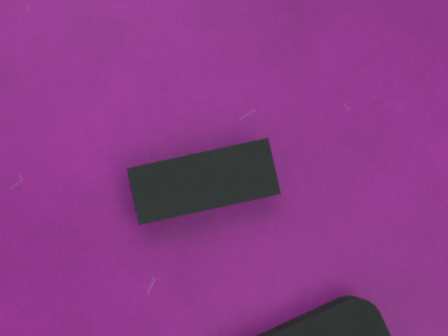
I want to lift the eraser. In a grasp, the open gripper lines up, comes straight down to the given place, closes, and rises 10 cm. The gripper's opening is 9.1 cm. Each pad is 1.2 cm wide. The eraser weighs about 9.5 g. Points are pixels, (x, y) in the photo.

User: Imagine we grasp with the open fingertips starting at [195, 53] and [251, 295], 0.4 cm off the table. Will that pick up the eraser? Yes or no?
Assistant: Yes
